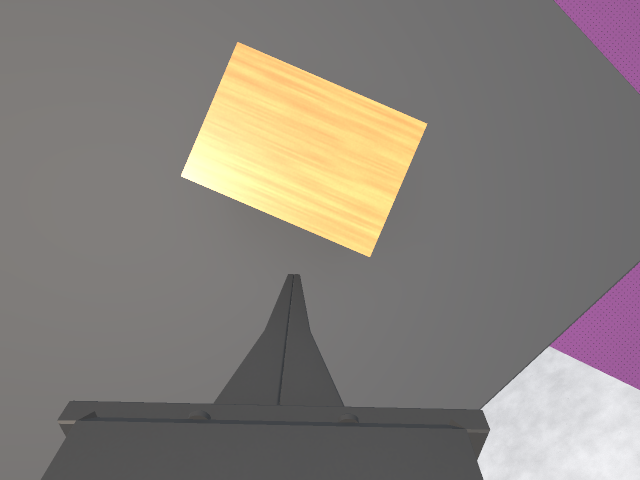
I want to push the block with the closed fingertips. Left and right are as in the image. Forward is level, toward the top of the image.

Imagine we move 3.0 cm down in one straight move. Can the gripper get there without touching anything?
Yes

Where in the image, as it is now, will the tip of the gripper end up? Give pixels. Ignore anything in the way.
(298, 272)
